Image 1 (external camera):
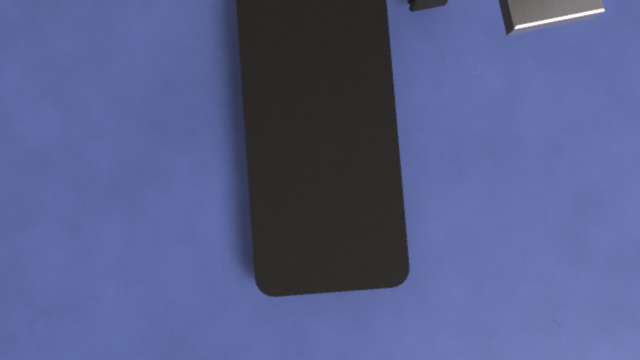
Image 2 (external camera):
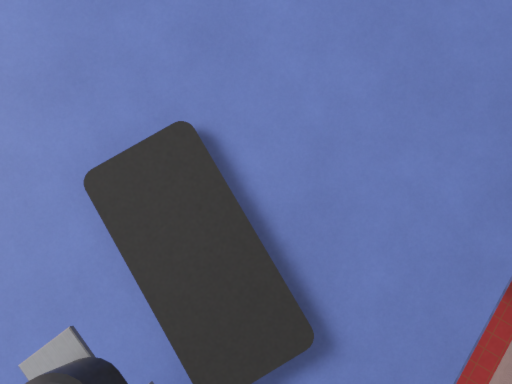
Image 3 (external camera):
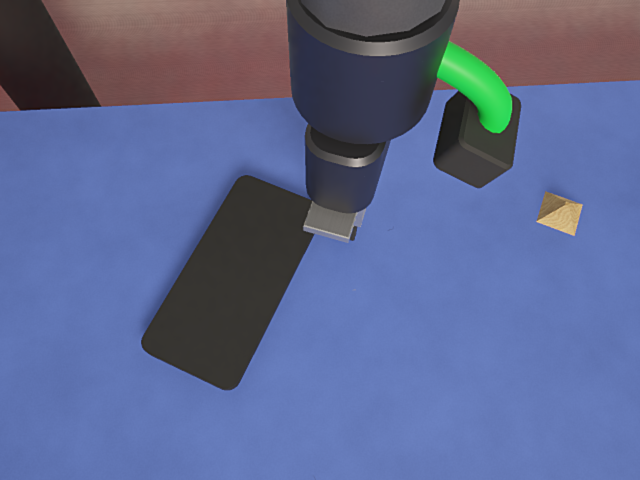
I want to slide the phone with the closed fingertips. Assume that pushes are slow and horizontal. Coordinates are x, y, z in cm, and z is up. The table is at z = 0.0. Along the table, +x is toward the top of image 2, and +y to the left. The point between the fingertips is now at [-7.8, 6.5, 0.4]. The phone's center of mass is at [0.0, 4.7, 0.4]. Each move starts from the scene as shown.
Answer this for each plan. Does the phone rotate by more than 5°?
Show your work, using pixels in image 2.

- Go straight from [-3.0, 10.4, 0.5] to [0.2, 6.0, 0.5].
Center of mass: [197, 258]
Path: [92, 313] to [174, 254]
Looking along the push, its line passes 0.9 cm left of the center of mass.
Pushing on the left turns it clockwise.
Answer: Yes.

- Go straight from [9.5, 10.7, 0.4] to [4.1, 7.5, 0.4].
Center of mass: [197, 258]
Path: [95, 90] to [148, 184]
Looking along the push, its line passes 0.3 cm right of the center of mass.
That leaves almost no lever to turn it.
Answer: No.

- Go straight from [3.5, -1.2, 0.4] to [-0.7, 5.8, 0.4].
Center of mass: [197, 258]
Path: [305, 194] to [177, 269]
The line of the push goes through the center of mass.
That leaves almost no lever to turn it.
Answer: No.

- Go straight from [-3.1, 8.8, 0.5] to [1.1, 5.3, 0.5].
Center of mass: [197, 258]
Path: [122, 315] to [186, 237]
Looking along the push, its line passes 1.2 cm left of the center of mass.
Pushing on the left turns it clockwise.
Answer: Yes.

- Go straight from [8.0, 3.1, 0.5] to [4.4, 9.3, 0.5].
Center of mass: [197, 258]
Path: [227, 115] to [116, 178]
Looking along the push, its line passes 6.1 cm right of the center of mass.
Pushing on the right turns it counterclockwise.
Answer: Yes.

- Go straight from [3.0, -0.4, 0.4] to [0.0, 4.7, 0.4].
Center of mass: [197, 258]
Path: [290, 203] to [198, 257]
The line of the push goes through the center of mass.
That leaves almost no lever to turn it.
Answer: No.

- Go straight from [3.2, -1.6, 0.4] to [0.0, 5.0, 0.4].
Center of mass: [197, 258]
Path: [311, 199] to [193, 257]
Looking along the push, its line passes 0.1 cm right of the center of mass.
That leaves almost no lever to turn it.
Answer: No.

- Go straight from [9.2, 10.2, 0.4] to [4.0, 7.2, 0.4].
Center of mass: [197, 258]
Path: [103, 95] to [155, 185]
Looking along the push, its line passes 0.1 cm right of the center of mass.
That leaves almost no lever to turn it.
Answer: No.
